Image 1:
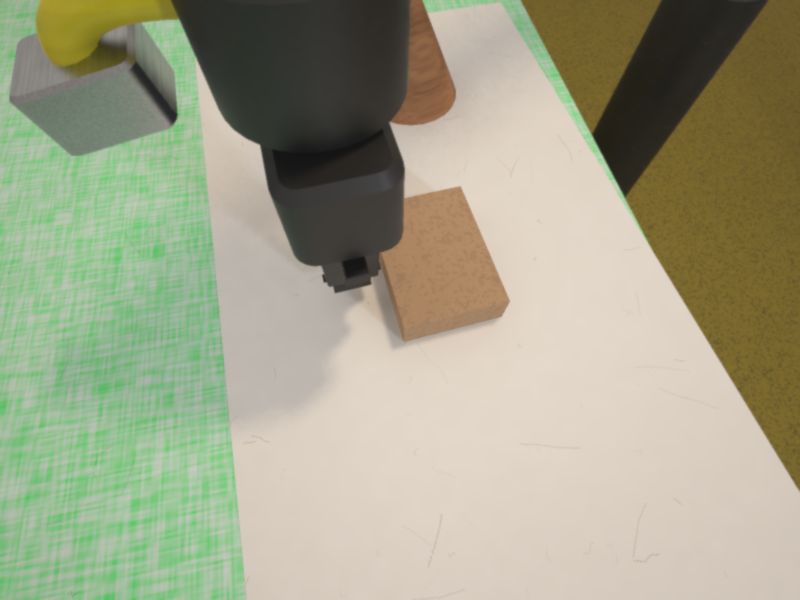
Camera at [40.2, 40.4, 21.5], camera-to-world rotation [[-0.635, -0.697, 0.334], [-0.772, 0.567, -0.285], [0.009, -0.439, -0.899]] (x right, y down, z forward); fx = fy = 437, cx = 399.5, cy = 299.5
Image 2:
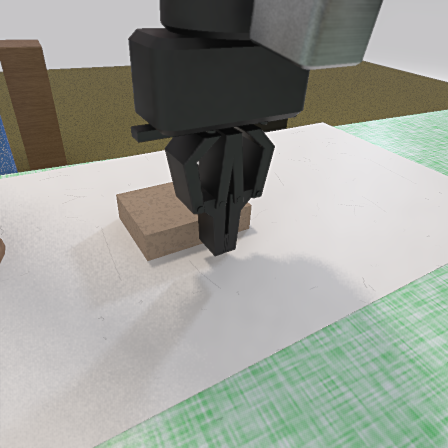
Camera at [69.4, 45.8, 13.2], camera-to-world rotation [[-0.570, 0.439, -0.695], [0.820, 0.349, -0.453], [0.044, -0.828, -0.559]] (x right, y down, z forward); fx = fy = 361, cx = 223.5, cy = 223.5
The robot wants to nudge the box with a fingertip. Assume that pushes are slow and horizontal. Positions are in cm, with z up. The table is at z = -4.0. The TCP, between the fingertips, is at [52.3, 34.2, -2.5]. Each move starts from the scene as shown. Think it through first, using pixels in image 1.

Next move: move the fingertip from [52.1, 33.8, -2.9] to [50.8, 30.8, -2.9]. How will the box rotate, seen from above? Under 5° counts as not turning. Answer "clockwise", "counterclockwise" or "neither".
Center of mass: [433, 260]
Path: [357, 280] to [407, 268]
Looking along the push, its line passes 0.1 cm right of the center of mass.
That leaves almost no lever to turn it.
Answer: neither

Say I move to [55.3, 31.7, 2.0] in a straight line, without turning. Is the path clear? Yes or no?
Path of the gripper's tip: [350, 277] to [347, 180]
Height above the table: 1.5 cm to 6.0 cm
Nothing is in the way.
Answer: Yes

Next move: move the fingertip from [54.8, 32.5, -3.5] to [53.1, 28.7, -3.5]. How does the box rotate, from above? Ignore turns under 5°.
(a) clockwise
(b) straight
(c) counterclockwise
Center of mass: [433, 260]
Path: [349, 246] to [409, 233]
Looking along the push, its line passes 2.9 cm left of the center of mass.
Pushing on the left turns it clockwise.
Answer: a

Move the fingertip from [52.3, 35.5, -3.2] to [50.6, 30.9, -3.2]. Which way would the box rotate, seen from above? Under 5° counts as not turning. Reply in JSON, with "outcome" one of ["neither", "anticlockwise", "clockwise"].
Center of mass: [433, 260]
Path: [335, 294] to [407, 272]
Looking along the push, its line passes 0.1 cm right of the center of mass.
That leaves almost no lever to turn it.
Answer: {"outcome": "neither"}

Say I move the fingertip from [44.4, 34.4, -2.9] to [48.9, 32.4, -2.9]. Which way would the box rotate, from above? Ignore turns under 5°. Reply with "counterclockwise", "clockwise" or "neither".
Center of mass: [433, 260]
Path: [430, 377] to [406, 303]
Looking along the push, its line passes 2.5 cm left of the center of mass.
Pushing on the left turns it clockwise.
Answer: clockwise

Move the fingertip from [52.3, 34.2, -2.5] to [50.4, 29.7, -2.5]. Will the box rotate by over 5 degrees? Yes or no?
Center of mass: [433, 260]
Path: [350, 277] to [424, 259]
The line of the push goes through the center of mass.
That leaves almost no lever to turn it.
Answer: No

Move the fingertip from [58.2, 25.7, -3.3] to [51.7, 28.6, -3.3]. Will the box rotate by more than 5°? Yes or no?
Center of mass: [433, 260]
Path: [396, 165] to [423, 243]
Looking along the push, its line passes 0.1 cm right of the center of mass.
That leaves almost no lever to turn it.
Answer: No

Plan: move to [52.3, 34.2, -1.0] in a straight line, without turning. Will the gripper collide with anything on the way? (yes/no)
Path of the gripper's tip: [350, 277] to [347, 264]
Height above the table: 1.5 cm to 3.0 cm
Nothing is in the way.
Answer: no
